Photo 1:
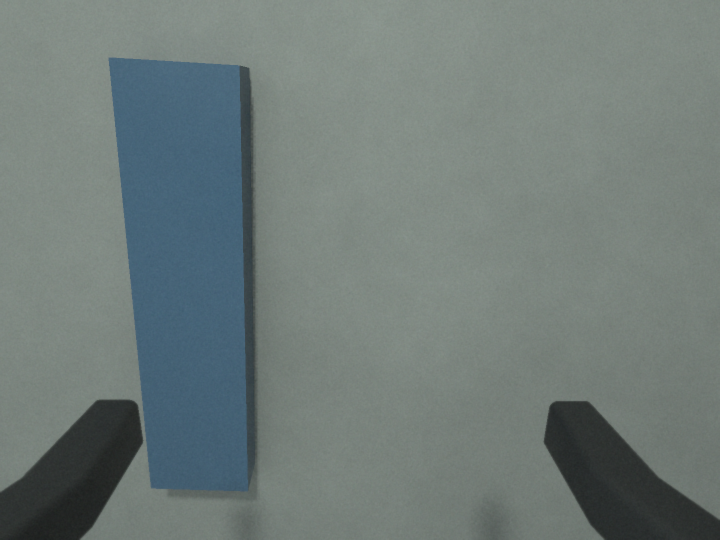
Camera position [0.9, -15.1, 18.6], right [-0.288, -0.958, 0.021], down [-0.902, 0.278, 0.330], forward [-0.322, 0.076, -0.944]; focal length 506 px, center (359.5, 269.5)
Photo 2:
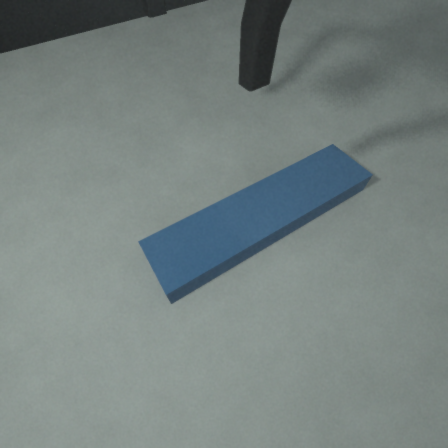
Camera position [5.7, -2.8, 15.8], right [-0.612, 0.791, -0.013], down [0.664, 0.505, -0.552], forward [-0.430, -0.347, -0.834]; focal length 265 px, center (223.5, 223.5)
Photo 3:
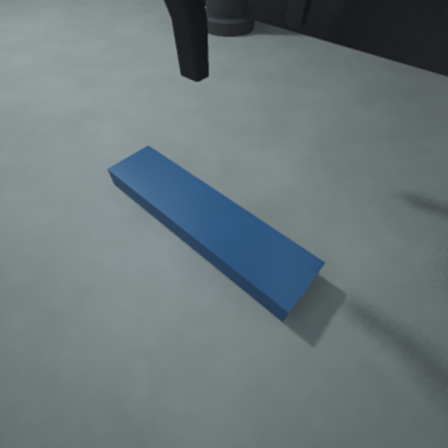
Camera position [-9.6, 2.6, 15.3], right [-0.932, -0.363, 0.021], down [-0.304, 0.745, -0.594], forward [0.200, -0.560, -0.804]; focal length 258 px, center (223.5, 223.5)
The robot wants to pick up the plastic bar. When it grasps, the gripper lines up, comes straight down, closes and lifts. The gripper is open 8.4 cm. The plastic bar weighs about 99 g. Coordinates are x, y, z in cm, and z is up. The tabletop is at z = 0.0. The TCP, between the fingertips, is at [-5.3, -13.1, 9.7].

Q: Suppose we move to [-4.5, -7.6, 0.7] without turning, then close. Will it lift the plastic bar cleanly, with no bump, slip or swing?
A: Yes

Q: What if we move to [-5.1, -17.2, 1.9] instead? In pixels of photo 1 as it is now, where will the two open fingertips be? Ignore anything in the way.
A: [337, 247] and [578, 250]

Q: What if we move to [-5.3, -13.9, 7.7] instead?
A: [204, 363] and [548, 364]

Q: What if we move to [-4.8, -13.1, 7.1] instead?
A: [173, 344] and [505, 346]
